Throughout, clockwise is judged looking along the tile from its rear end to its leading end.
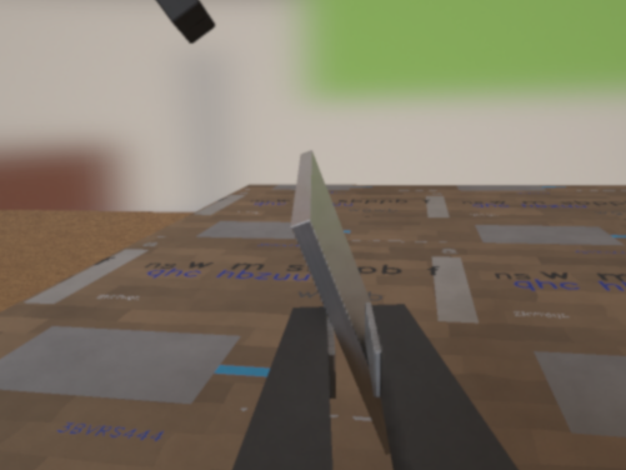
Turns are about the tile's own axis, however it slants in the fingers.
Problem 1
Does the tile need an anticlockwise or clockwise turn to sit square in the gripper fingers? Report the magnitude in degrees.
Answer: Clockwise, 19.0°
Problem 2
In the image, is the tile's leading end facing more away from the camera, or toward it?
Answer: Away
